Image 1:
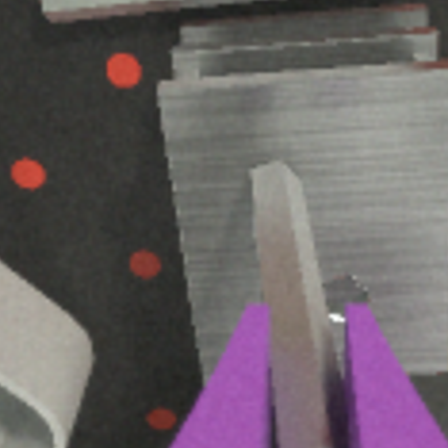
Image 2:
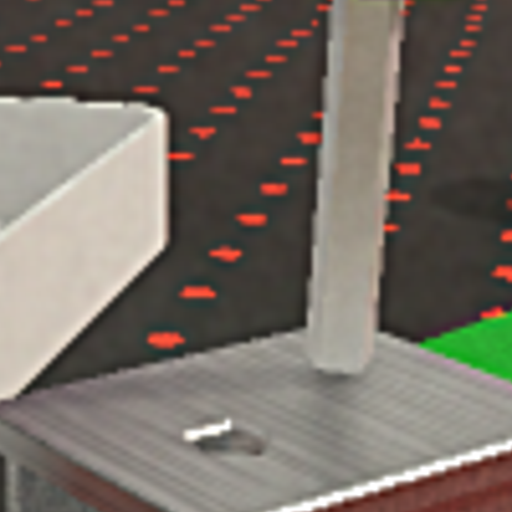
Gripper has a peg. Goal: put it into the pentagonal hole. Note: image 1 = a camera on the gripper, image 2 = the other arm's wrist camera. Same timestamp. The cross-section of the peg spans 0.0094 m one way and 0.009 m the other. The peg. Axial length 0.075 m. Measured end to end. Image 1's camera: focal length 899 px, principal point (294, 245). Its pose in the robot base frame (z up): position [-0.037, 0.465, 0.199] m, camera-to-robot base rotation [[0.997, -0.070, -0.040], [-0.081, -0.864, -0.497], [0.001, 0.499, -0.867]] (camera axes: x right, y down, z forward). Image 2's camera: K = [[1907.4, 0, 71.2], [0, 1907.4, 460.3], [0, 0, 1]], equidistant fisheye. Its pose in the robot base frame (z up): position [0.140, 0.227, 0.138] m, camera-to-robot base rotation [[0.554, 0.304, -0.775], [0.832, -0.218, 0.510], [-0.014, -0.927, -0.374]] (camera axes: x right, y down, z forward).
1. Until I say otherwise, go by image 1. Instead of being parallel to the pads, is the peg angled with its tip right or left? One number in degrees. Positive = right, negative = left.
-5
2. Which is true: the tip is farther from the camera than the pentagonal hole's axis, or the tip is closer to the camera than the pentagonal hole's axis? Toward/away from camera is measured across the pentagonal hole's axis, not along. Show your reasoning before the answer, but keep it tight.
Image 1: tip at (273, 182), pentagonal hole at (341, 299)
Image 2: tip at (338, 361), pentagonal hole at (231, 439)
Let g be the gap along the axis, d the offset away from image 1's camera, and s the offset to the right in image 1
s ≈ -12.3 mm
In image 1 it looks -22.0 mm out along the axis: 0.55 g + 0.83 d + 0.05 s = -22.0
In image 2 it looks 11.2 mm out along the axis: 0.93 g - 0.21 d - 0.3 s = 11.2
Solving: g = 2.0 mm, d = -27.1 mm
Answer: closer
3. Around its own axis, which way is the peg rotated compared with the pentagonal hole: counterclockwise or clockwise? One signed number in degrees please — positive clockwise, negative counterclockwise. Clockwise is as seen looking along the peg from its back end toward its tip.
4
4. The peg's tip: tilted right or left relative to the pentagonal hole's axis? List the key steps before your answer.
Tip at (273, 182)
50 mm back along its center line: (297, 346)
If it were straight, that would be at (265, 347)
The difference has a component of 31.9 px right
At about 7.52 px/mm, that's 31.9 / 7.52 = 4.2 mm
Its back end leans asin(4.2 / 50) = 5° that way, so its tip points left
Answer: left
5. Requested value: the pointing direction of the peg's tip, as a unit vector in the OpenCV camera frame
[-0.09, -0.50, 0.86]
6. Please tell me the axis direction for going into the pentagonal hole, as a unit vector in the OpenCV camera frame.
[0.00, -0.50, 0.87]
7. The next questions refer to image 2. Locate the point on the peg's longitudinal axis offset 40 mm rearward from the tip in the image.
(362, 82)
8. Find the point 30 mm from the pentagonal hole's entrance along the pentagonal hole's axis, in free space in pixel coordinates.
(234, 209)
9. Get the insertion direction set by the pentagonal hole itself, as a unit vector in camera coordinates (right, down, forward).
[0.01, 0.93, 0.37]
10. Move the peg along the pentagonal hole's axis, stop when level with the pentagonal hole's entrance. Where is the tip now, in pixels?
(337, 374)
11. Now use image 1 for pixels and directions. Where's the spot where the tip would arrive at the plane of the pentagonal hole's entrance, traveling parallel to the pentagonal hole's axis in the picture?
(273, 177)
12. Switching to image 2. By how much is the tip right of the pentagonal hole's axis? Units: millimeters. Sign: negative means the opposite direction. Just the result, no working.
13.9
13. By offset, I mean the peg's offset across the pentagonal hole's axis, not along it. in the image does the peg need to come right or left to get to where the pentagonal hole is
left
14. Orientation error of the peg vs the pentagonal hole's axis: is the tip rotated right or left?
left
